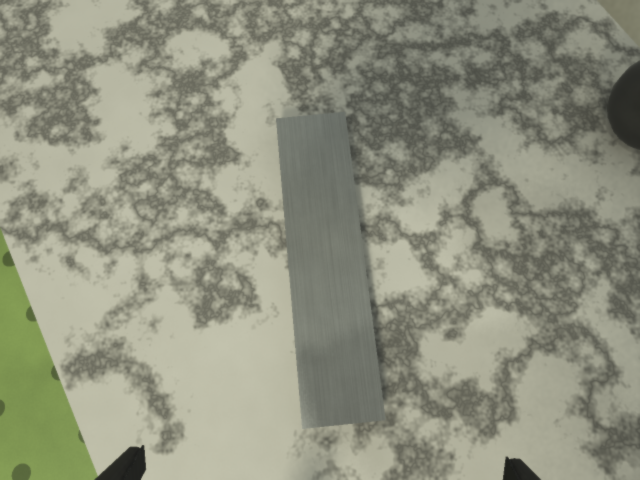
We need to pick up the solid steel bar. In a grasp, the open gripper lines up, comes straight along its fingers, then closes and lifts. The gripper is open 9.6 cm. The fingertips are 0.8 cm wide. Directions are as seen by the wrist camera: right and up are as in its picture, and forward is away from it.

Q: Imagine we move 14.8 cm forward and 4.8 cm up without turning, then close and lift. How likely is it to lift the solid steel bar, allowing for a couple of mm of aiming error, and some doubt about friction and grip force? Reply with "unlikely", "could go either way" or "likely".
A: likely
